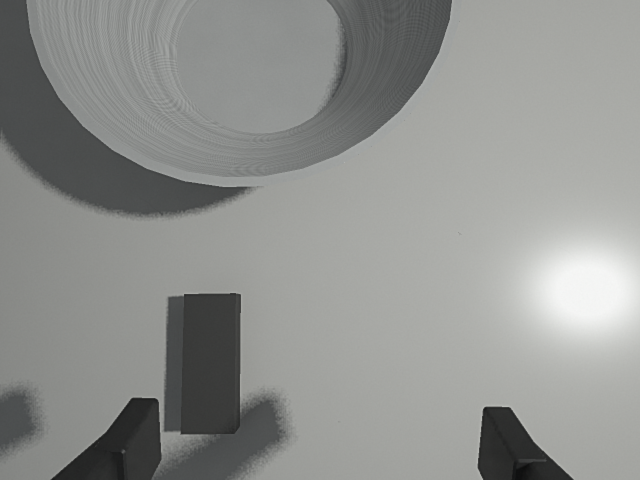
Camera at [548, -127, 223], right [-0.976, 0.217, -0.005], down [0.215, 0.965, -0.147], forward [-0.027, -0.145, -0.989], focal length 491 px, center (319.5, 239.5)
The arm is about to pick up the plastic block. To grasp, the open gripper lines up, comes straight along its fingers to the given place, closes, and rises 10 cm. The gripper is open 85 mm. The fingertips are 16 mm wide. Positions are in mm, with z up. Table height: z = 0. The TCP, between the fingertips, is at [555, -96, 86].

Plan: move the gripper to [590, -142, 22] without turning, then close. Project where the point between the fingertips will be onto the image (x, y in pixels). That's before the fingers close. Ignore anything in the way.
[211, 298]

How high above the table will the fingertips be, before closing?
22 mm

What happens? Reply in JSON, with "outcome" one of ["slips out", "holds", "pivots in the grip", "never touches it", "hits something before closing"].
{"outcome": "never touches it"}

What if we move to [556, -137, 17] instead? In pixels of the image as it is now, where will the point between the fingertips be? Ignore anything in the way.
[296, 293]

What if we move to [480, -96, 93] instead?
[605, 374]
